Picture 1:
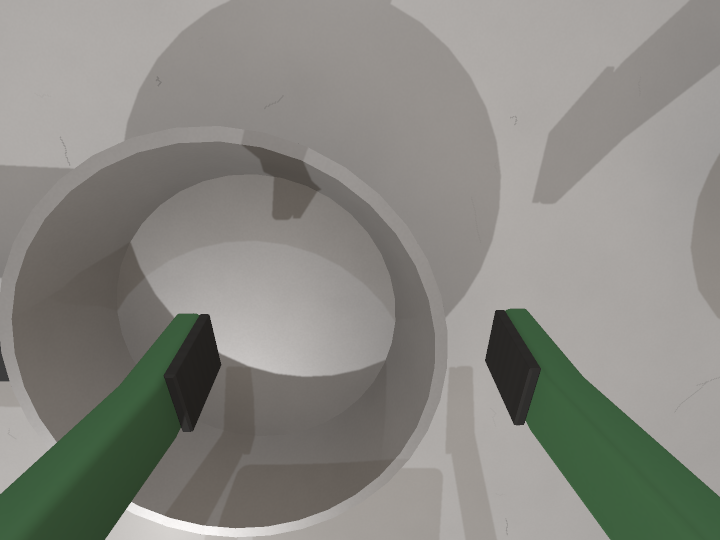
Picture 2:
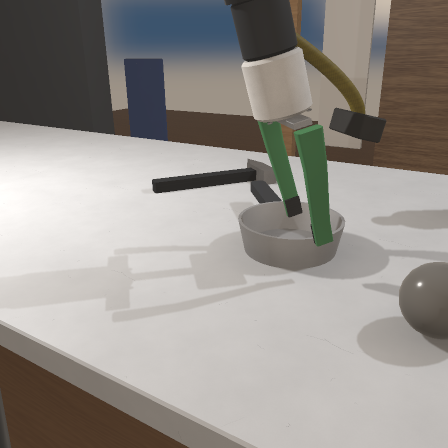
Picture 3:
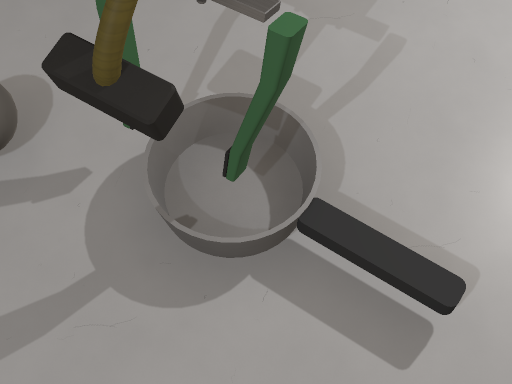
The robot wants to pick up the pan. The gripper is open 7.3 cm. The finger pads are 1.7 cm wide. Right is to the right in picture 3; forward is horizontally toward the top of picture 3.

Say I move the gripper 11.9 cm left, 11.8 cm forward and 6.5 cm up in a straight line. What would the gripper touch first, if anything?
Nothing
